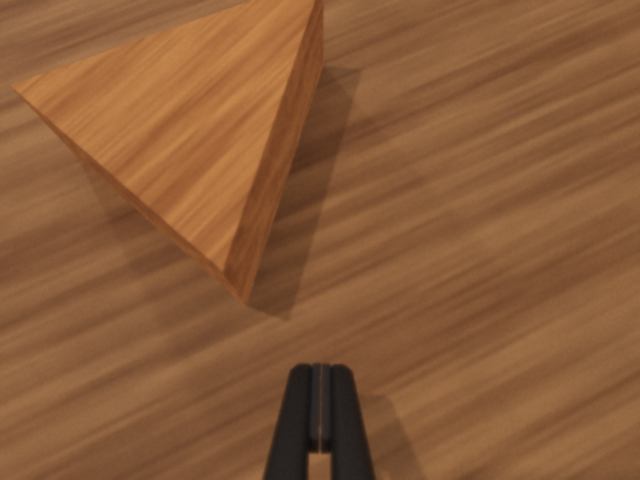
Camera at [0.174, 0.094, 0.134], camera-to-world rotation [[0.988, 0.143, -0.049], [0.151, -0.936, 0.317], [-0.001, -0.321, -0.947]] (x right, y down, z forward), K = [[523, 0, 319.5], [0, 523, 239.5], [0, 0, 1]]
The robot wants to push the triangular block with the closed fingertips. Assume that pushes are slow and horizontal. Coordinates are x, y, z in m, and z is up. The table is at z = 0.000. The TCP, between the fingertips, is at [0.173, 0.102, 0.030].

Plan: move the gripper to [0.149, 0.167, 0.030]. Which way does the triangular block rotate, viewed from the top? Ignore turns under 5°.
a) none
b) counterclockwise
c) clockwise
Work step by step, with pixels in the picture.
The push goes from [321, 370] to [259, 74].
In the picture, it goes mostly up.
The center of mass is at [204, 139]. Projected to the push's height, it's at [192, 110].
The push's line passes right of the center of mass.
Pushing up, right of the center of mass, turns it counterclockwise.
Answer: b

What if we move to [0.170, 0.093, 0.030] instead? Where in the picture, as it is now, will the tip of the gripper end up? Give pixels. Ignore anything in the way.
[297, 416]

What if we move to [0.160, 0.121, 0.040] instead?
[268, 256]

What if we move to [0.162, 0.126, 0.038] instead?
[285, 233]

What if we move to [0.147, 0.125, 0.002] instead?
[235, 277]
